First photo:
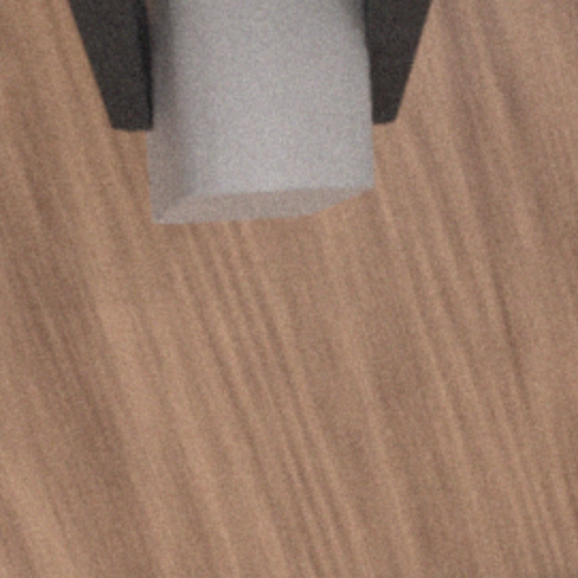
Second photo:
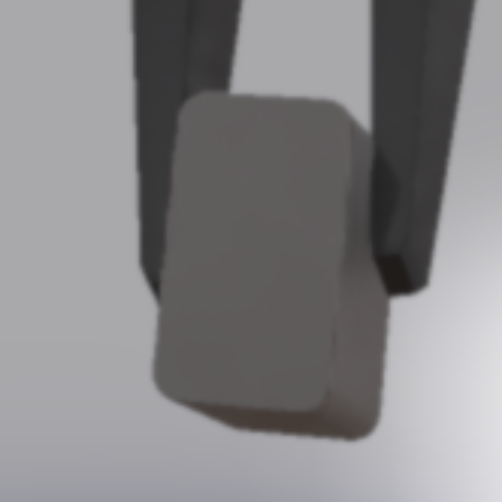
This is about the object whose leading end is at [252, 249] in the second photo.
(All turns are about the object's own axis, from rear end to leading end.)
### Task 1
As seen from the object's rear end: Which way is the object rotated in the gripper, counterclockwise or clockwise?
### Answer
counterclockwise
